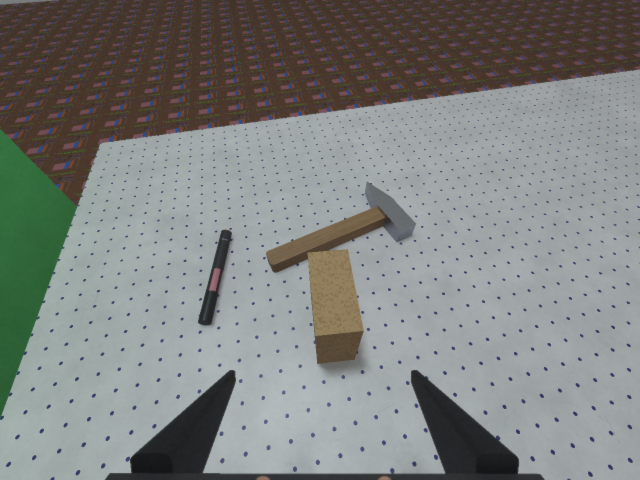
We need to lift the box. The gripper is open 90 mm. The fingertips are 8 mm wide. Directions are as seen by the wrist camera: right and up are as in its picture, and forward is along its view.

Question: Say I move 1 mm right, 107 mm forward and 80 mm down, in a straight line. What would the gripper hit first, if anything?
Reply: Nothing

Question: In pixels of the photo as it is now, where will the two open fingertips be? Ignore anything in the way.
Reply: [272, 409] and [374, 409]

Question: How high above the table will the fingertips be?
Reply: 57 mm
